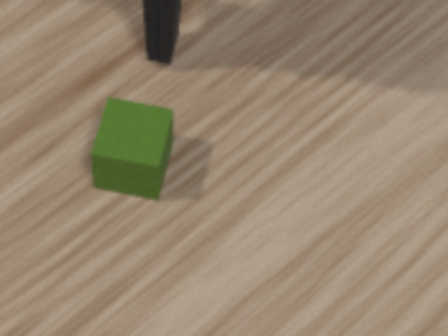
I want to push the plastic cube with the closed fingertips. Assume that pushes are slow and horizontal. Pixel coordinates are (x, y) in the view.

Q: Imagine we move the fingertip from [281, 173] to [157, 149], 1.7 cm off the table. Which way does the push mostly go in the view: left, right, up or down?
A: left

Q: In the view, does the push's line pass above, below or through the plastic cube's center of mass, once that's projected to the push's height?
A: Through it

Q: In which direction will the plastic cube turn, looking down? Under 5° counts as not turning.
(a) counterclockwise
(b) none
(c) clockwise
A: b
